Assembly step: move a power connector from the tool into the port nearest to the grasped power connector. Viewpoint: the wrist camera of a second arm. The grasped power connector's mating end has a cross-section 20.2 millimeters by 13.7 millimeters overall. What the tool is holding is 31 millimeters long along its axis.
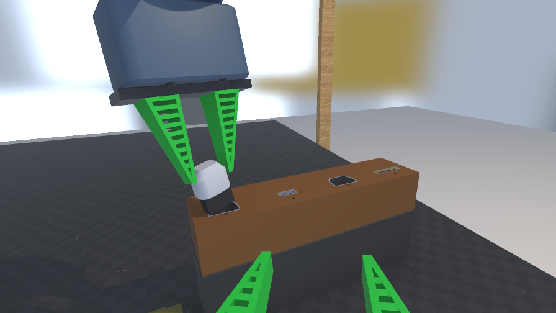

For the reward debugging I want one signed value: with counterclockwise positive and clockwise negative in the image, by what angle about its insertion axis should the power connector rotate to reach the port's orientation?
-19.8°
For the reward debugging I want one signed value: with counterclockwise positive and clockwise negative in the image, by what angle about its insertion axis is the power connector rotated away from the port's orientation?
19.8°
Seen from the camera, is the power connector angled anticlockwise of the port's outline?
Yes
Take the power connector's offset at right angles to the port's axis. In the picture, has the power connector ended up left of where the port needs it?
Yes
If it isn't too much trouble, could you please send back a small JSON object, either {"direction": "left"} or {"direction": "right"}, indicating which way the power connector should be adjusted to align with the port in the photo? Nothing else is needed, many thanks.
{"direction": "right"}
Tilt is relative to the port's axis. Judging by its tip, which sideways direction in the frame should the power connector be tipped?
Left
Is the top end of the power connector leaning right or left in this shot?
Left.
